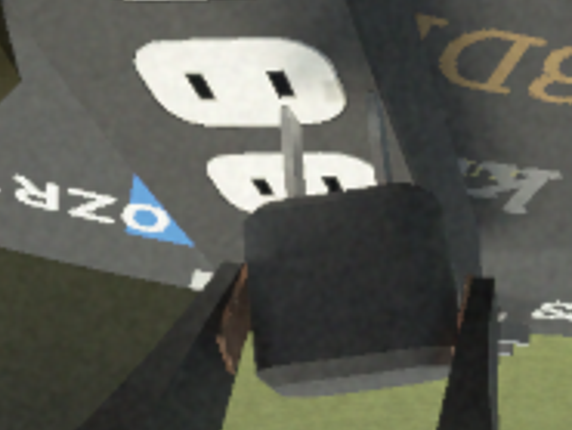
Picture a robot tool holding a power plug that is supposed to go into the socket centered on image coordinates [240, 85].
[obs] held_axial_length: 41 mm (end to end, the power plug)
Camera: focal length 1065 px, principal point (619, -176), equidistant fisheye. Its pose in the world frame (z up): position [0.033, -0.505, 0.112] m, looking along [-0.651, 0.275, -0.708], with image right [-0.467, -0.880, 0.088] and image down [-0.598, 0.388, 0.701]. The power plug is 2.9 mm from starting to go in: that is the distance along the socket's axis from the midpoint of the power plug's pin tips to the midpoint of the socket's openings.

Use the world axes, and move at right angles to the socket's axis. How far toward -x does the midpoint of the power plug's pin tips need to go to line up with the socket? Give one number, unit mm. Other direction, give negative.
-7.9
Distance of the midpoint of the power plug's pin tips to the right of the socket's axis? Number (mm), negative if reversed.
+13.7
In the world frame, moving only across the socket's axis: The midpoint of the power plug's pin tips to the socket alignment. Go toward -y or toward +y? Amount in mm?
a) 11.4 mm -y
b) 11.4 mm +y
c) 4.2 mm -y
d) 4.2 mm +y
b
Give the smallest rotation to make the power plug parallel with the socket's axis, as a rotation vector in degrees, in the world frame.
[-4, 9, 0]
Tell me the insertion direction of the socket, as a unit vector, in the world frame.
[0.00, 0.00, -1.00]
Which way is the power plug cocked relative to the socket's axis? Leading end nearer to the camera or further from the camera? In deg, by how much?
Nearer, 4 deg
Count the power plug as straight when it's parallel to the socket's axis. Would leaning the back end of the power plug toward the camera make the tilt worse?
No
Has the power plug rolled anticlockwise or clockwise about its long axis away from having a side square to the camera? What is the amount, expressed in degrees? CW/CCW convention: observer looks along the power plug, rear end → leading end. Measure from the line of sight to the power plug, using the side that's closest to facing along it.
Anticlockwise, 12 deg
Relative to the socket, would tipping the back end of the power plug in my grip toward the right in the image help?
No
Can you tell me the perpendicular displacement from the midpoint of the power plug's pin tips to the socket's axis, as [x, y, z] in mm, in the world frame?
[7.9, 11.4, 0.0]
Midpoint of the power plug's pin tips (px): (331, 106)
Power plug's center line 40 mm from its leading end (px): (363, 377)
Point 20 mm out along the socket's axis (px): (225, 208)
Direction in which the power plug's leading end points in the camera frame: [-0.22, -0.76, 0.61]
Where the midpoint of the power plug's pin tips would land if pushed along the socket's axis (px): (332, 89)
